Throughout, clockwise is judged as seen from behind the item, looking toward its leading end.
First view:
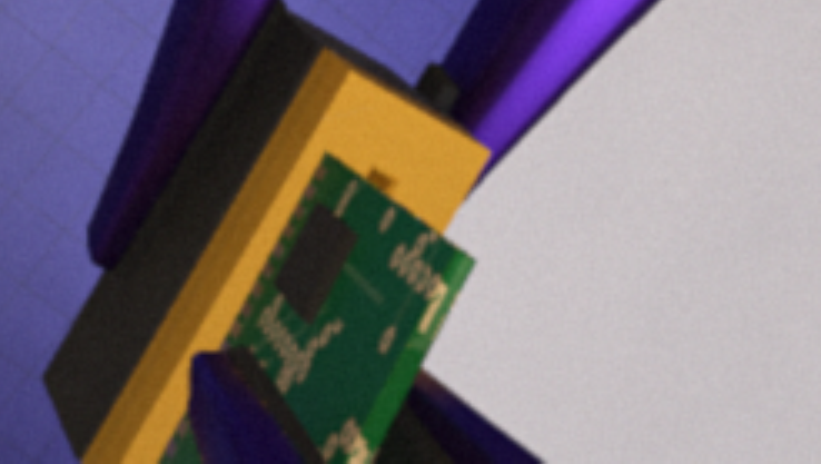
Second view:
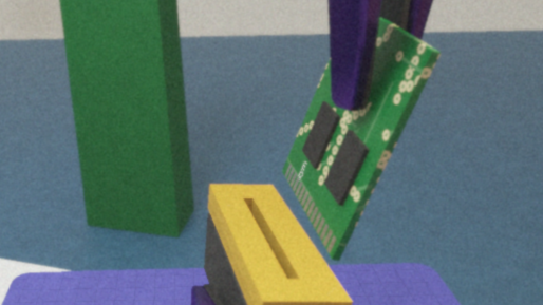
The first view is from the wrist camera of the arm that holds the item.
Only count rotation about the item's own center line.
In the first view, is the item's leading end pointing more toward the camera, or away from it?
away
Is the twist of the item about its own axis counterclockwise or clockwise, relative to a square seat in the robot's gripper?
clockwise
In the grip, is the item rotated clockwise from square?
yes
